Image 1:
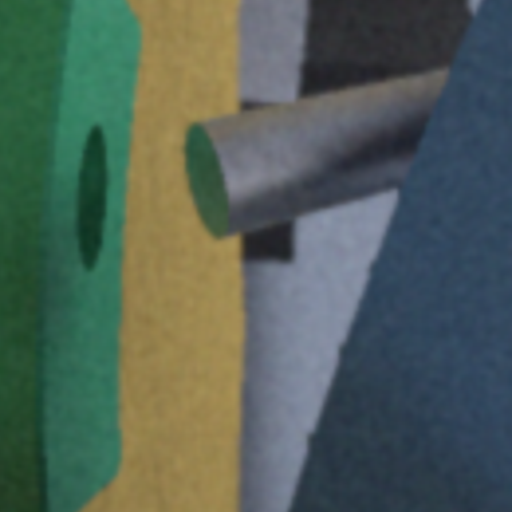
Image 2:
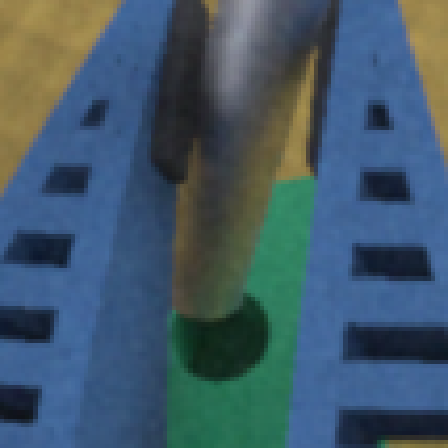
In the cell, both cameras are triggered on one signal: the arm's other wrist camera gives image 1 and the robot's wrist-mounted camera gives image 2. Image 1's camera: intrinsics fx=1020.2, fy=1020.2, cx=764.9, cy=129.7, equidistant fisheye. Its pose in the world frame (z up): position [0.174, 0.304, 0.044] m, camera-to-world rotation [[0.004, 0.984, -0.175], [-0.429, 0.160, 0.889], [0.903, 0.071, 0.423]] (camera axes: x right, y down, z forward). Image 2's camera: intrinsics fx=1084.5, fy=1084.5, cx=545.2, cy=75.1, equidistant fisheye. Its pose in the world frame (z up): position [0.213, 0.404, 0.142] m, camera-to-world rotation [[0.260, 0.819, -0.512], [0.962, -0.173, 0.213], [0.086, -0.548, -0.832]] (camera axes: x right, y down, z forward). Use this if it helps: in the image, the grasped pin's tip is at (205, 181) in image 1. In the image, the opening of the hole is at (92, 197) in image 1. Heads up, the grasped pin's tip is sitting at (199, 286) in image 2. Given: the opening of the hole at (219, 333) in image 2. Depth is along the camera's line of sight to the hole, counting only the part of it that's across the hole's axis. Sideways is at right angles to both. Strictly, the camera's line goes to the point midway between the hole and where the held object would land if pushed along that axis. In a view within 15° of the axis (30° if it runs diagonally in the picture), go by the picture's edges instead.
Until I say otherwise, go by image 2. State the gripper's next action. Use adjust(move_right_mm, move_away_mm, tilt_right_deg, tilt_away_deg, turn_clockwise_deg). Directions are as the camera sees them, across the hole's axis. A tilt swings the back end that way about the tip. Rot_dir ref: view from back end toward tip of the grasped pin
adjust(-0.5, -1.9, -28, -12, 0)
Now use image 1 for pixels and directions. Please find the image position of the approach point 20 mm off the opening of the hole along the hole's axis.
(328, 214)
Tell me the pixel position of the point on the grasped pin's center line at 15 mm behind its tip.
(359, 143)
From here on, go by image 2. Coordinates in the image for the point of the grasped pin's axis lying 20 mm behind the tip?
(234, 142)
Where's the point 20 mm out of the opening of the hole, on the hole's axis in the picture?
(182, 263)
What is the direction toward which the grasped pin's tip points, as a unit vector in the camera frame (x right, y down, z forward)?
[-0.36, 0.81, 0.47]
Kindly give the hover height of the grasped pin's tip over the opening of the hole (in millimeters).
9.5
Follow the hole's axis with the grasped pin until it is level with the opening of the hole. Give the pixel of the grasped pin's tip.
(216, 317)
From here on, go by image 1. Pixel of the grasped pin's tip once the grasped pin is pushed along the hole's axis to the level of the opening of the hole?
(94, 173)
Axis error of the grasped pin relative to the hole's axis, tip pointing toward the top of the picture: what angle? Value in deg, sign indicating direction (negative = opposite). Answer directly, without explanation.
-16.8
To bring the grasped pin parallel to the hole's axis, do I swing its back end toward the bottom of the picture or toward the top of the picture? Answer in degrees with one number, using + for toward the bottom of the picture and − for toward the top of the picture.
16.8
